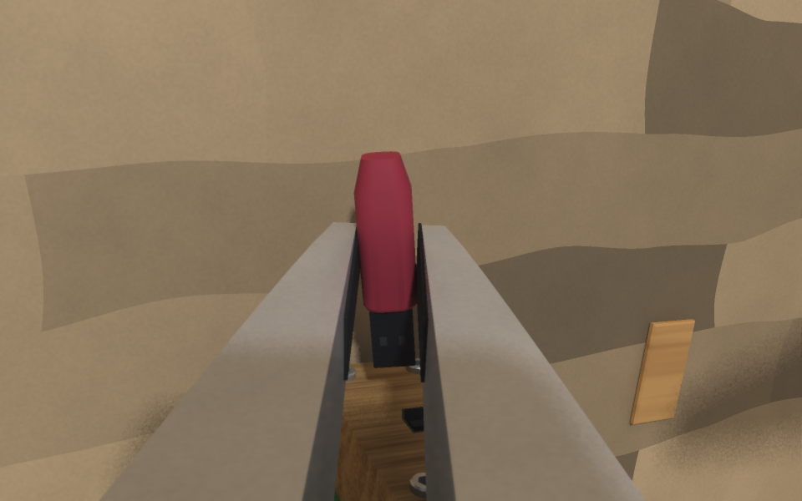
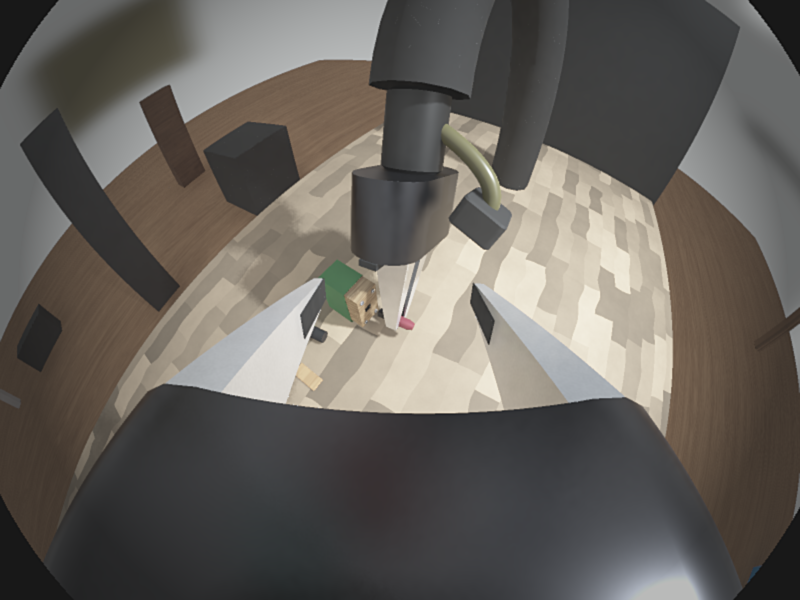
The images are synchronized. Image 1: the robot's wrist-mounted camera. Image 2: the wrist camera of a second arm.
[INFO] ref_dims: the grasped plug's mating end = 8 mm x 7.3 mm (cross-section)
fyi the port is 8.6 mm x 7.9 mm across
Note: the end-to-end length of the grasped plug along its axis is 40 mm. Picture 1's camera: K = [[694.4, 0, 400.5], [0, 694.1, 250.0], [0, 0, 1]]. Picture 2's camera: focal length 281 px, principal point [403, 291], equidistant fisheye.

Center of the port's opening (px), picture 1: [426, 418]
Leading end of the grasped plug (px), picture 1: [394, 358]
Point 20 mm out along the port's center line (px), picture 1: [438, 322]
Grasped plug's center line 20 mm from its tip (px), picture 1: [388, 262]
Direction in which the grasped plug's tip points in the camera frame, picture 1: [0.06, 0.94, 0.34]
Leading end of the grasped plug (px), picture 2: [379, 312]
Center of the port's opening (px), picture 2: [367, 307]
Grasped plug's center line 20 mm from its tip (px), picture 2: [396, 319]
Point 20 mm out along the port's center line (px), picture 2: [383, 317]
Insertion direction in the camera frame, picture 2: [-0.82, -0.49, 0.30]
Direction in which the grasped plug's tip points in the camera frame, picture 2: [-0.91, -0.36, 0.22]
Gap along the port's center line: 10.2 mm
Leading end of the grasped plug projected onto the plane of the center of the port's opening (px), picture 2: [371, 307]
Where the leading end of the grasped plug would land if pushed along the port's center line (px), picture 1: [389, 405]
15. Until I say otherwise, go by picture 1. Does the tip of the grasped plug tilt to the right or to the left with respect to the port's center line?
Right
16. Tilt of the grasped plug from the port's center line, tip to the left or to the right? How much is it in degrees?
Right, 9°
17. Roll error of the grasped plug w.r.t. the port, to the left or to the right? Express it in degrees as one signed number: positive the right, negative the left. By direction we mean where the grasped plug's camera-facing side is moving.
-22
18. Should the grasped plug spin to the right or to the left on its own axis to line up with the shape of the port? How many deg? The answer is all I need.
Right, 22°
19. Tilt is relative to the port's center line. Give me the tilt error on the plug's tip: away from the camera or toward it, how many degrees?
Away from the camera, 5°
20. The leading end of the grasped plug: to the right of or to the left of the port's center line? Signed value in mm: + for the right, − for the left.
-7.4
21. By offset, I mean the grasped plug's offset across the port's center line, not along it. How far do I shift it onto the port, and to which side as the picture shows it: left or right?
7.4 mm to the right
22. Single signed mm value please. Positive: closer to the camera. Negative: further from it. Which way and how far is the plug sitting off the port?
-3.3
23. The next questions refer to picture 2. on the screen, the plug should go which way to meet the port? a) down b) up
a
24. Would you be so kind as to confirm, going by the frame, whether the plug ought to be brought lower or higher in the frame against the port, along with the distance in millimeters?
Lower, 2.5 mm
